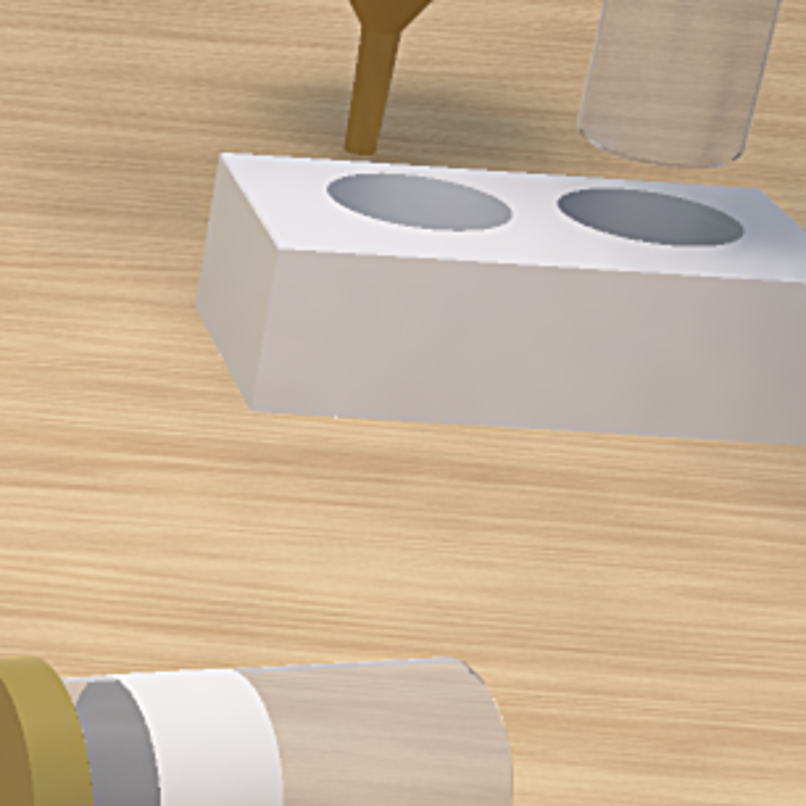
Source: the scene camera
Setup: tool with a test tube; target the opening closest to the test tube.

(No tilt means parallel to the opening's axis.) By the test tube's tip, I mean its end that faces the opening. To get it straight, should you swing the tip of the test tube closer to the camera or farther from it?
closer
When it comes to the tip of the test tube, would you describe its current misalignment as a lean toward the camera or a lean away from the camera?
Away
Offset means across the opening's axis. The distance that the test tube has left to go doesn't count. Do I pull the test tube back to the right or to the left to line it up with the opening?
right
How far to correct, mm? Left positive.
-1 mm
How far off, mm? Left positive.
1 mm
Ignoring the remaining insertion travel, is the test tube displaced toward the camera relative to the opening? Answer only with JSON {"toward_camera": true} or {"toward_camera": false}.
{"toward_camera": true}
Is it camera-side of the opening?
Yes.
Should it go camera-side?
No.
